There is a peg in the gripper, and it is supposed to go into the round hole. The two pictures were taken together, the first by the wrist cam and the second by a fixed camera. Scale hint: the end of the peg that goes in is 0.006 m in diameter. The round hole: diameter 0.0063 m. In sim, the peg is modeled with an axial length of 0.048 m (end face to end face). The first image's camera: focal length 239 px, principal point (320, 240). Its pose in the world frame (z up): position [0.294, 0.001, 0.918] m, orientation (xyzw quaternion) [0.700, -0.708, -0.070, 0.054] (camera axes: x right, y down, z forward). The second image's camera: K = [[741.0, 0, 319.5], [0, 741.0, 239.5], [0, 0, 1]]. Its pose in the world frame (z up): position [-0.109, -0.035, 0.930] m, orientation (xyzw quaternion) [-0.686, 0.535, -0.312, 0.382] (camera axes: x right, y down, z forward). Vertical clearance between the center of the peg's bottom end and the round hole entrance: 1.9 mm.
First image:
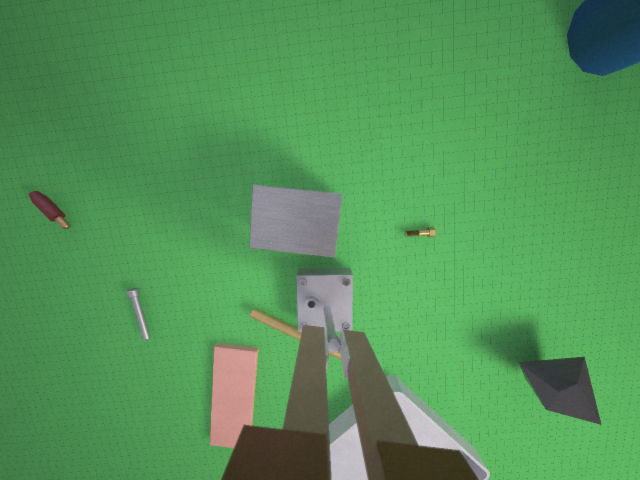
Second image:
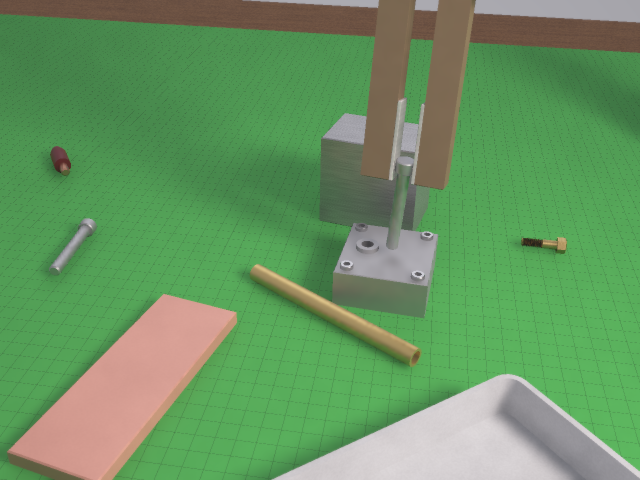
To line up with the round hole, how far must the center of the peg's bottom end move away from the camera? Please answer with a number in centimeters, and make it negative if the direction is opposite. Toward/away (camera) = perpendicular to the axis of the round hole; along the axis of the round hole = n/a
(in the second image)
0.46
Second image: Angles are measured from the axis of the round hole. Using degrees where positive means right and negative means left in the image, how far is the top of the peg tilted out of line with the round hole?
4°
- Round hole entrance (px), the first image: (311, 304)
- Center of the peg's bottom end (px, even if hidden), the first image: (327, 308)
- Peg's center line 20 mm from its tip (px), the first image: (329, 321)
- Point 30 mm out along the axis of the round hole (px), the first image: (309, 323)
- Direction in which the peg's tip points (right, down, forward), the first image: [-0.05, -0.19, 0.98]
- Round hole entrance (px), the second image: (367, 244)
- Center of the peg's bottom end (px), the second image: (391, 247)
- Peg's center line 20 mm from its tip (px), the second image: (397, 212)
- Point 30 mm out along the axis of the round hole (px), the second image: (370, 191)
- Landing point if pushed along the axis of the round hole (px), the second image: (391, 250)
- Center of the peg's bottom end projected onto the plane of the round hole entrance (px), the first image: (327, 307)
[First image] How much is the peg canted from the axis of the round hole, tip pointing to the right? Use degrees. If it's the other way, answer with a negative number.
-4
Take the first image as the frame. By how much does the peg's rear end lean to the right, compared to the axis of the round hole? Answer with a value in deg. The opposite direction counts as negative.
4
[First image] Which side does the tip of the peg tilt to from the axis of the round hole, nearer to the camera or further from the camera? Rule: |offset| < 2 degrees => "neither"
neither
